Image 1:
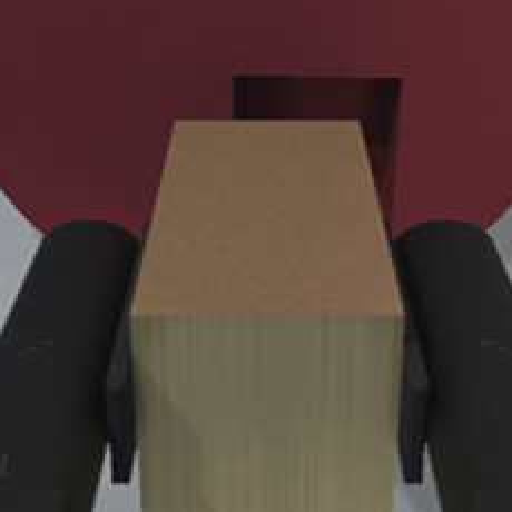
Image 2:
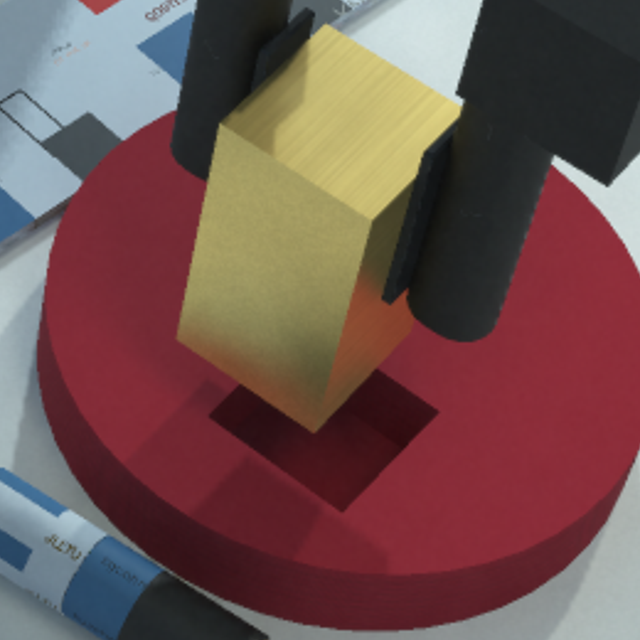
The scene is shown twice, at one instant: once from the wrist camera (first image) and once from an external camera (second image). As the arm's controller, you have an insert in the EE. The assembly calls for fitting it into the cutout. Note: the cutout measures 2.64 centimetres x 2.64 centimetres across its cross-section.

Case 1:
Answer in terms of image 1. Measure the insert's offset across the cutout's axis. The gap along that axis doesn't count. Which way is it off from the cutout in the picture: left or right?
Left
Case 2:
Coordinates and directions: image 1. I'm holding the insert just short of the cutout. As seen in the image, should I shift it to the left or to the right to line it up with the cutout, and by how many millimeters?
To the right, 7.7 mm
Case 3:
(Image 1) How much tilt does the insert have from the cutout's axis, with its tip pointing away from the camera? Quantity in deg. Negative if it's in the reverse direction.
0.0
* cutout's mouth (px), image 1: (314, 154)
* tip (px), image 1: (267, 203)
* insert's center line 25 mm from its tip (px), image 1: (267, 291)
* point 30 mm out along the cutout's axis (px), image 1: (324, 242)
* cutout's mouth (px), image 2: (323, 413)
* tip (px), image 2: (293, 335)
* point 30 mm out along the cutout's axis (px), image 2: (354, 299)
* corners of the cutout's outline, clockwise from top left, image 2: (206, 416), (305, 319), (440, 411), (342, 513)
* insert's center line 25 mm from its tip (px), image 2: (318, 235)
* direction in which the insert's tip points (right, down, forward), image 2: [-0.02, 0.65, 0.76]
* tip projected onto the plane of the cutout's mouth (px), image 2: (279, 392)
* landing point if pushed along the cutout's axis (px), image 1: (267, 162)
